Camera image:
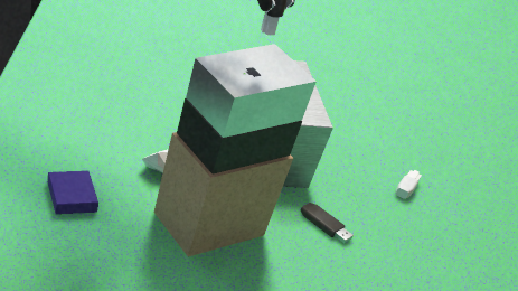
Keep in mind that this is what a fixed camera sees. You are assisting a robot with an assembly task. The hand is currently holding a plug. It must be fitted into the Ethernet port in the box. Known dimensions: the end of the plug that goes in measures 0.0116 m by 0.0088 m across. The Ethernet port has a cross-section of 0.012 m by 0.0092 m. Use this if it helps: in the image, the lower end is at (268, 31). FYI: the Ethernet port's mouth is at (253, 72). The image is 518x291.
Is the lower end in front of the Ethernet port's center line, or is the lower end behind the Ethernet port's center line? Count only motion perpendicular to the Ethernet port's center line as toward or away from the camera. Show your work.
Lower end at (268, 31), Ethernet port at (253, 72)
Gap along the axis ≈ 29.8 mm
Pushed straight in, it lands at (257, 67)
Its miss has a component of 5.8 px away from the viewer
Scale that way ≈ 0.67 px/mm
Offset = 5.8 / 0.67 = 8.7 mm
Answer: behind
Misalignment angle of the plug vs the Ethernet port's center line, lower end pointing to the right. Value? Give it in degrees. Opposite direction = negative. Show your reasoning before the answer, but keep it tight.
Lower end at (268, 31)
20 mm back along its center line: (275, 5)
If it were straight, that would be at (276, 6)
The difference has a component of 1.5 px to the left
At about 1.39 px/mm, that's 1.5 / 1.39 = 1.1 mm
Its back end leans asin(1.1 / 20) = 3° that way, so its lower end points to the right
Answer: 3
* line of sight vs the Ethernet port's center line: 61°
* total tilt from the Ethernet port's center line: 4°
